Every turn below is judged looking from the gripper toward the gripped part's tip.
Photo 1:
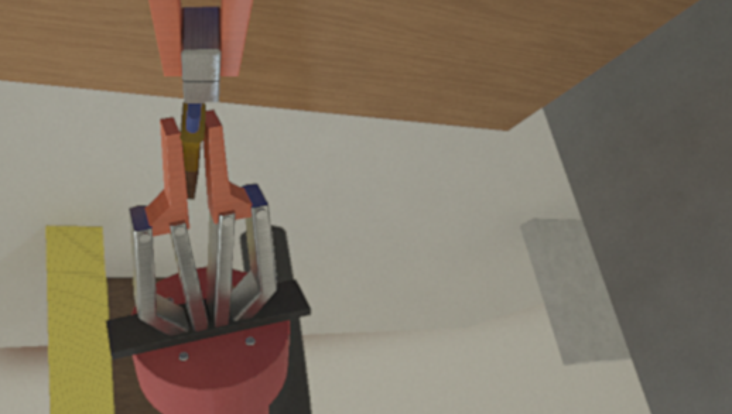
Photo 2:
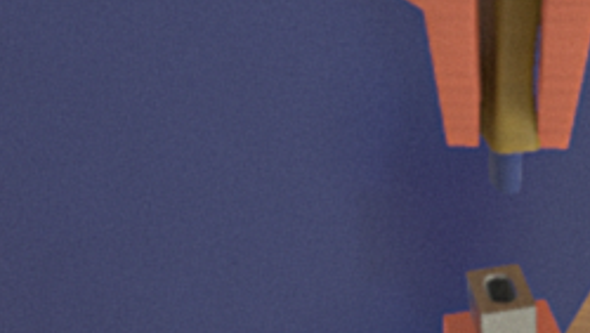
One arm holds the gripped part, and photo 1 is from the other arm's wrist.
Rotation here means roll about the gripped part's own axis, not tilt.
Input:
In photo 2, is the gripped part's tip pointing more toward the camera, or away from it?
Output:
Away
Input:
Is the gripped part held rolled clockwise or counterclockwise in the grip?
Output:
Counterclockwise
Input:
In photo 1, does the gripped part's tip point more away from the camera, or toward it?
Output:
Toward
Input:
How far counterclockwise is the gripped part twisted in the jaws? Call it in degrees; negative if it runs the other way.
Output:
+17
